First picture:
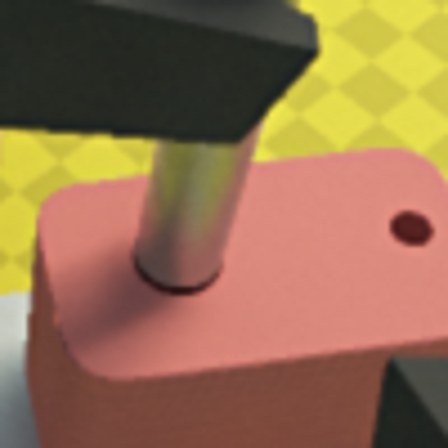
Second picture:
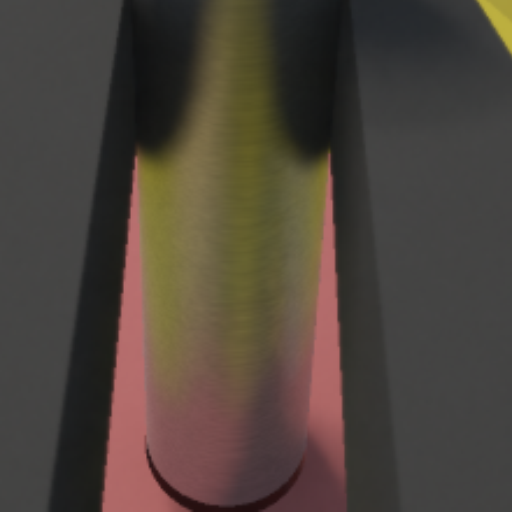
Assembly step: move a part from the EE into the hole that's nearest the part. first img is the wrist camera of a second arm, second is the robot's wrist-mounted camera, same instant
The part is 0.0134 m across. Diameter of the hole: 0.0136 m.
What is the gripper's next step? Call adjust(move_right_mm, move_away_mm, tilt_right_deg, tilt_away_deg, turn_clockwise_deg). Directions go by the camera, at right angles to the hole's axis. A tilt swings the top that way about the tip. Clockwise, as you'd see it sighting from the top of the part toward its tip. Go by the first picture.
adjust(0.1, 0.0, 0, 0, 0)
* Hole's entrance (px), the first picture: [177, 257]
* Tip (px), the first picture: [178, 250]
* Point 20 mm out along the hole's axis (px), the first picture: [197, 176]
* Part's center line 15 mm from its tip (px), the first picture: [194, 189]
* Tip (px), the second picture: [226, 430]
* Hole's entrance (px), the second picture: [226, 441]
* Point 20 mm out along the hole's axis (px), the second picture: [229, 314]
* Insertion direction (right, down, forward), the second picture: [-0.03, 0.69, 0.72]
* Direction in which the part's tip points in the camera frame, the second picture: [-0.03, 0.69, 0.72]
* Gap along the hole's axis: 2.1 mm
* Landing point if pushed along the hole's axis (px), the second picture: [226, 443]
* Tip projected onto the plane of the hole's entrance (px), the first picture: [177, 257]

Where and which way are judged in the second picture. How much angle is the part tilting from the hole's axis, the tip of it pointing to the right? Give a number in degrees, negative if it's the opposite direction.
0
